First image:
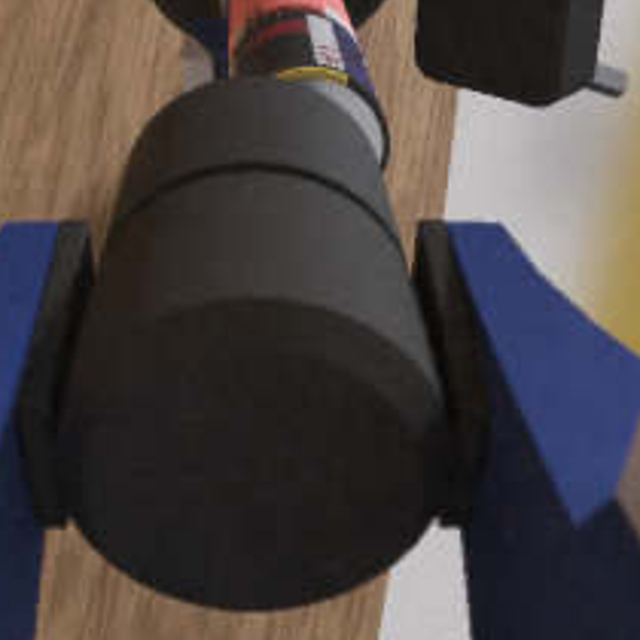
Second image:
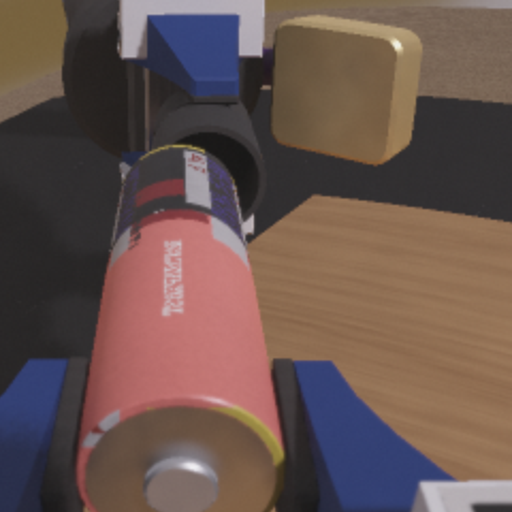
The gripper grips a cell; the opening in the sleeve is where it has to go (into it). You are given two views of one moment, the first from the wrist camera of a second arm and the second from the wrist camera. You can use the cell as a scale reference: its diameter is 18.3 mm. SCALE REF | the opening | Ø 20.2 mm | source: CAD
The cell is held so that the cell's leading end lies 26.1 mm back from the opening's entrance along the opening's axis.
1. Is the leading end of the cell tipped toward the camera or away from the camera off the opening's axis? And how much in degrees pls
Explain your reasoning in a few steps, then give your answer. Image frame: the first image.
Leading end at x=309, y=148
50 mm back along its center line: x=289, y=29
If it were straight, that would be at x=293, y=31
The difference has a component of 2.7 px toward the camera
At about 6.19 px/mm, that's 2.7 / 6.19 = 0.4 mm
Its rear end leans asin(0.4 / 50) = 0° that way
Answer: 0°

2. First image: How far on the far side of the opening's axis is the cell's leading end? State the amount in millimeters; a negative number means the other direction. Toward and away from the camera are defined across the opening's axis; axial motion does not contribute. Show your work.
The first image: leading end at x=309, y=148, opening at x=252, y=200
The second image: leading end at x=178, y=198, opening at x=207, y=181
Let g be the gap along the axis, d the offset away from the first image's camera, and s the offset to the right in the first image
s ≈ 5.8 mm
In the first image it looks 5.8 mm out along the axis: 0.41 g - 0.91 d + 0.07 s = 5.8
In the second image it looks -4.7 mm across the axis (right is positive): -0.98 d + 0.18 s = -4.7
Solving: g = 26.2 mm, d = 5.9 mm
Answer: 5.9

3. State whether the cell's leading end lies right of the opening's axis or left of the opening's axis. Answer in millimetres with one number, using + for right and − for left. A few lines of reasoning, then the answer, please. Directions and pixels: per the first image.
Leading end at x=309, y=148, opening at x=252, y=200
Gap along the axis ≈ 26.1 mm
Pushed straight in, it lands at x=322, y=255
Its miss has a component of 65.9 px right
Scale that way ≈ 11.37 px/mm
Offset = 65.9 / 11.37 = 5.8 mm
Answer: 5.8
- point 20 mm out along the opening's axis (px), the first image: x=252, y=122
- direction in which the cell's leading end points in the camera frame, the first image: [0.01, 0.55, -0.84]
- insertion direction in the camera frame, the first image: [0.00, 0.54, -0.84]
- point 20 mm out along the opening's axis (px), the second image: x=210, y=220
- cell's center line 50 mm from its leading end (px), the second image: x=179, y=381
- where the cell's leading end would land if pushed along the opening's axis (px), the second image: x=179, y=150

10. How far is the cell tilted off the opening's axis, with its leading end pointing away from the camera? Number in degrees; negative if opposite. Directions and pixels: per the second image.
-1
